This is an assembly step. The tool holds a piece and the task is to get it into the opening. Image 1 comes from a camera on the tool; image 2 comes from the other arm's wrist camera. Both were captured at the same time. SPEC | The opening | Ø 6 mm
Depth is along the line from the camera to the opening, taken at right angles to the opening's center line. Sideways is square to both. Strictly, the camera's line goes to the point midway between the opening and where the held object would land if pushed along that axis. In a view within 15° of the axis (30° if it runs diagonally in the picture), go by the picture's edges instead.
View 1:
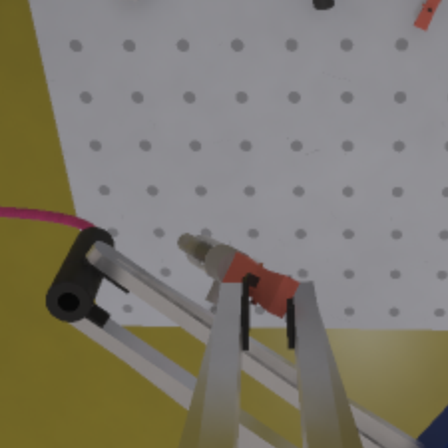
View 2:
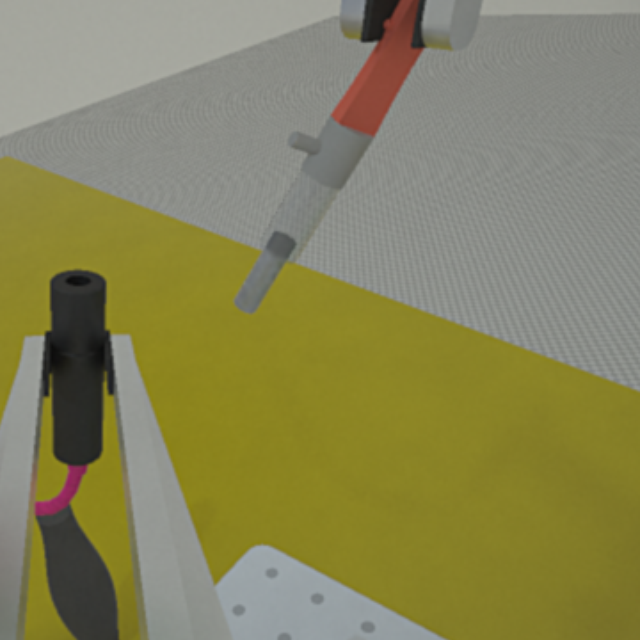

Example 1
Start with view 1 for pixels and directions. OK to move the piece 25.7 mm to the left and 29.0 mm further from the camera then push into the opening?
Not yet. Swing the piece's tail end 14° to the left and 16° further from the camera, pivoting on its tip. Then make that move, and slide it straight in.
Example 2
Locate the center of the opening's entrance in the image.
[68, 302]
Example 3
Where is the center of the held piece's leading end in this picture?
[186, 242]
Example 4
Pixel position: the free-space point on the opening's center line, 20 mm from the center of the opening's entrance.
[54, 332]
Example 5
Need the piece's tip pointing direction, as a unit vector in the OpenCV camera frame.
[-0.43, -0.19, 0.88]
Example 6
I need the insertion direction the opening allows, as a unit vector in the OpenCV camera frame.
[-0.11, -0.38, 0.92]
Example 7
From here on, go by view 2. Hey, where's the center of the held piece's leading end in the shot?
[244, 305]
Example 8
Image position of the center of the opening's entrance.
[78, 280]
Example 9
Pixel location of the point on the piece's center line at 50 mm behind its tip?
[373, 90]
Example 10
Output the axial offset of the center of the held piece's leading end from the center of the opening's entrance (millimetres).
1.8 mm
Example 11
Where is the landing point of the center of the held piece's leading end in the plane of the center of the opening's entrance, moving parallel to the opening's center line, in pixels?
[243, 313]
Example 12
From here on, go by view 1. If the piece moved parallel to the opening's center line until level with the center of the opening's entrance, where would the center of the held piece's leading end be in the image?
[186, 240]
